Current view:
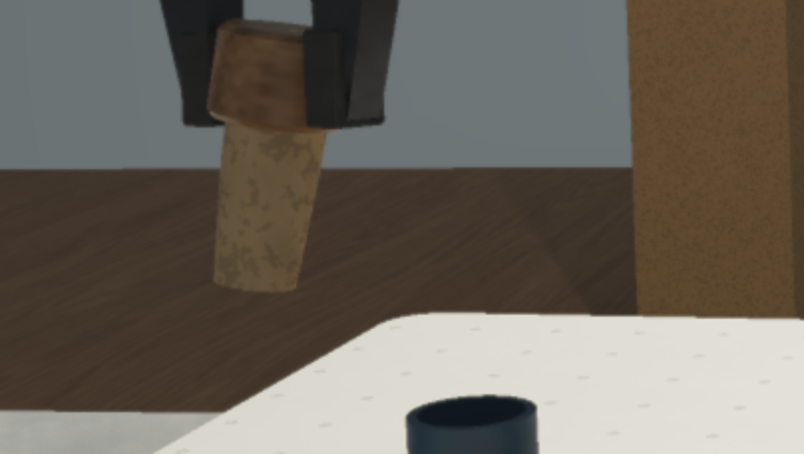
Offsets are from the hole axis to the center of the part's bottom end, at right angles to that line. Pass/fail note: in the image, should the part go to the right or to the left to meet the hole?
To the right
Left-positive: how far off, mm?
29.3 mm
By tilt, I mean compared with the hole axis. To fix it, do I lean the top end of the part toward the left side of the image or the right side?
Left side
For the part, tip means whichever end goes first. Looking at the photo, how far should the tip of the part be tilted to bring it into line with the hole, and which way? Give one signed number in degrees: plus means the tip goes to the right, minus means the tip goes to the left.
10°
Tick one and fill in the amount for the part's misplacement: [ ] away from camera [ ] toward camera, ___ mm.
Away from camera, 31.8 mm
